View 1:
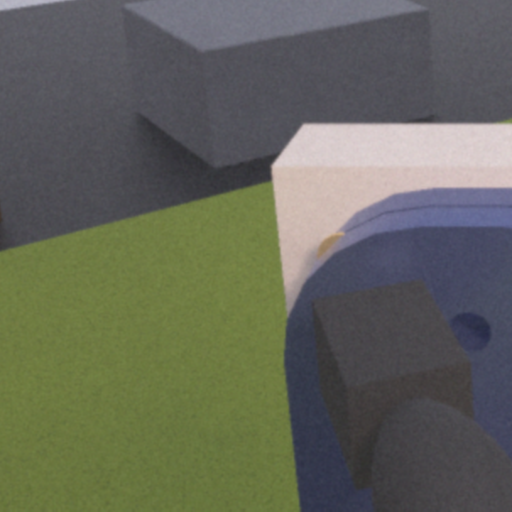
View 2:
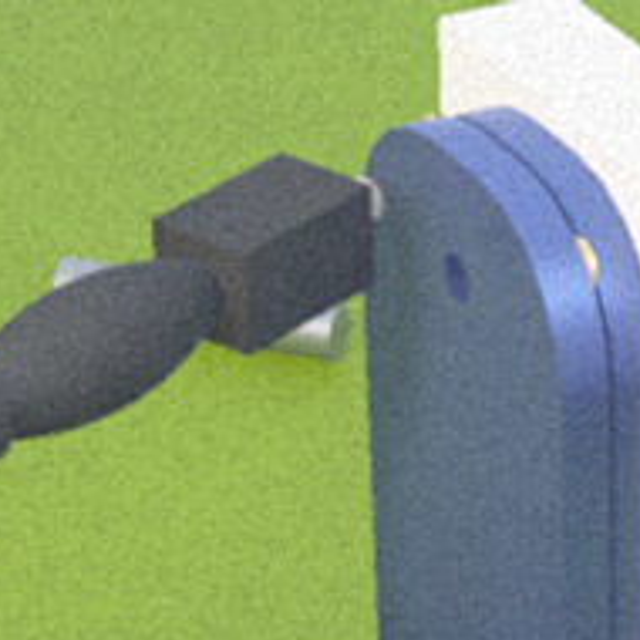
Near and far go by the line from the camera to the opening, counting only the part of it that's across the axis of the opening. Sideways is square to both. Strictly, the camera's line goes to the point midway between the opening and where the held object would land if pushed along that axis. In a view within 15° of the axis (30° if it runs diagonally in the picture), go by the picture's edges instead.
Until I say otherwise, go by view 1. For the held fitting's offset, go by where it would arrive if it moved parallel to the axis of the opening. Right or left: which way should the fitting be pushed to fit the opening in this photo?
It should be pushed to the right.
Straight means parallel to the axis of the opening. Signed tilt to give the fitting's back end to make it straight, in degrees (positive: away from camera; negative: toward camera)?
+9°
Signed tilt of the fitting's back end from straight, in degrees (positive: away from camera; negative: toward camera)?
-9°
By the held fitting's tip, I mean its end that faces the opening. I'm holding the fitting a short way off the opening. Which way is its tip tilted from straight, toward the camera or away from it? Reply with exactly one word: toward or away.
away
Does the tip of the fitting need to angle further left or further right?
Further right
